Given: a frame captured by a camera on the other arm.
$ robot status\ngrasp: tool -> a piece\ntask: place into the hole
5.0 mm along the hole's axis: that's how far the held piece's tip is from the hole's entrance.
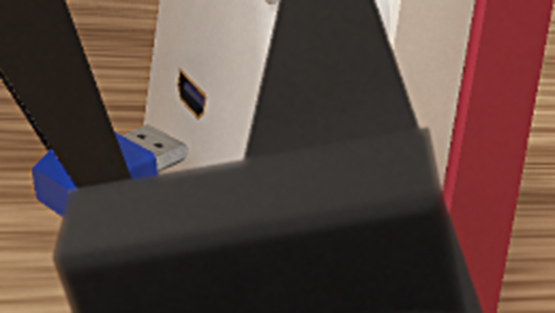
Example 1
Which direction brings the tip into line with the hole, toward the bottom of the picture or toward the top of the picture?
Up
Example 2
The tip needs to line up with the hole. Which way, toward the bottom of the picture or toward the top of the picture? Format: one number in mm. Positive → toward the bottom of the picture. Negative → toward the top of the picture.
-9.5
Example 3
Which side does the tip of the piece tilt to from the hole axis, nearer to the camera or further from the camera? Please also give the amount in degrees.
Further, 8.7°
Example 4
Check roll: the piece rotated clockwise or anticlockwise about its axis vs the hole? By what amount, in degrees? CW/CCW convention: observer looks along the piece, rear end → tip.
Anticlockwise, 4.2°
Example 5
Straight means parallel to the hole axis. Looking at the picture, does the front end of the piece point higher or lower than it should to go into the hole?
higher
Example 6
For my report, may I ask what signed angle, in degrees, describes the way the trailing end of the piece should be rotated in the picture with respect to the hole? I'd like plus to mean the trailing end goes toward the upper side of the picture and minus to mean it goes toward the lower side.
+18.0°
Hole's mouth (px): (190, 95)
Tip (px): (168, 143)
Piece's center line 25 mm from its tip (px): (62, 191)
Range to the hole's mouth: 25.1 cm
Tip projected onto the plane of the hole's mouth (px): (191, 142)
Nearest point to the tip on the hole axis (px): (168, 96)
